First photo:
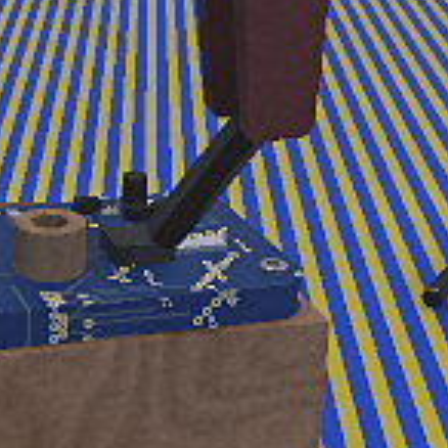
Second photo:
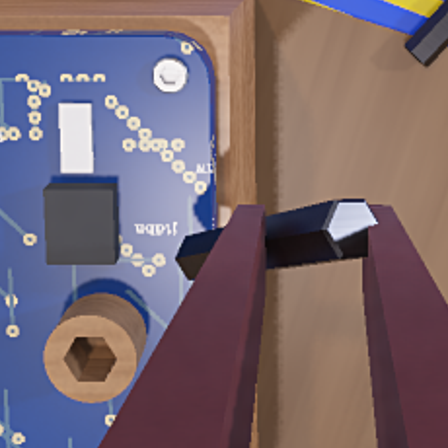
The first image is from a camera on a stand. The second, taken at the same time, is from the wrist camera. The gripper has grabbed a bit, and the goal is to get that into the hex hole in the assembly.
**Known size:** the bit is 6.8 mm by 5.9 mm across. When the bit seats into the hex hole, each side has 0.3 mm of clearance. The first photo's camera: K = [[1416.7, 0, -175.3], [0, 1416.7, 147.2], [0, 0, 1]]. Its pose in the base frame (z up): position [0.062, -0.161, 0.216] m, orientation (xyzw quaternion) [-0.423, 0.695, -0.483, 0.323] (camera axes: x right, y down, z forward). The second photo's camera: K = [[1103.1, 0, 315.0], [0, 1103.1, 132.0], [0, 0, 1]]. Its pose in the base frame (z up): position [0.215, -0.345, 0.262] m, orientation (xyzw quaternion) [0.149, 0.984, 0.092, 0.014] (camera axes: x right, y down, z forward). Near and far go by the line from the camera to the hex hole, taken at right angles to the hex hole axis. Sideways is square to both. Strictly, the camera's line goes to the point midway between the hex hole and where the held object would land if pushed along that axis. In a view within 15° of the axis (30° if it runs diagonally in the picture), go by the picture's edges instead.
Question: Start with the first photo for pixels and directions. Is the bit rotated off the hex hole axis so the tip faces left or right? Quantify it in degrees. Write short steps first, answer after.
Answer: Tip at (161, 236)
20 mm back along its center line: (223, 159)
If it were straight, that would be at (165, 126)
The difference has a component of 57.2 px right
At about 6.22 px/mm, that's 57.2 / 6.22 = 9.2 mm
Its tail end leans asin(9.2 / 20) = 27° that way, so its tip points left
Answer: Left, 27°
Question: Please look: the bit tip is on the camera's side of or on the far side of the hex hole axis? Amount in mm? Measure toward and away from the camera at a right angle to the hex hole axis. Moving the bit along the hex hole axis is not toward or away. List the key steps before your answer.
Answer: The first photo: tip at (161, 236), hex hole at (50, 221)
The second photo: tip at (197, 257), hex hole at (90, 359)
Let g be the gap along the axis, d the offset away from the first photo's camera, and s the offset to the right in the first photo
s ≈ 19.3 mm
In the first photo it looks -2.2 mm out along the axis: 0.93 g + 0.37 d - 0.01 s = -2.2
In the second photo it looks 6.5 mm across the axis (right is positive): -0.99 d - 0.14 s = 6.5
Solving: g = 1.5 mm, d = -9.3 mm
Answer: Camera's side, 9.3 mm
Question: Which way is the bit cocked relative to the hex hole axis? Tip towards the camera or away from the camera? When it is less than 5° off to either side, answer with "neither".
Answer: Away
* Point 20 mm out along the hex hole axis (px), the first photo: (51, 116)
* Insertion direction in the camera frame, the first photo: [0.04, 0.95, 0.32]
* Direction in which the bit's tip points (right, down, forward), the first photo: [-0.36, 0.67, 0.65]
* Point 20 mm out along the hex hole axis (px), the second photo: (56, 423)
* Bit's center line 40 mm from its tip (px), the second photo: (338, 230)
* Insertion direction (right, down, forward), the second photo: [0.00, -0.18, 0.98]
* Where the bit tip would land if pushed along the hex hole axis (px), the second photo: (198, 254)
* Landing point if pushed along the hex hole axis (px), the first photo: (160, 245)
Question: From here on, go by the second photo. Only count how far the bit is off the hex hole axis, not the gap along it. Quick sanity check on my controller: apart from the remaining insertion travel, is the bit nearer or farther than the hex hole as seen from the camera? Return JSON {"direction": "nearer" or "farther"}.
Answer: {"direction": "nearer"}
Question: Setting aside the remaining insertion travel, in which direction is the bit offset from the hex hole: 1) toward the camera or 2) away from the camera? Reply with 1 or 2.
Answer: 1
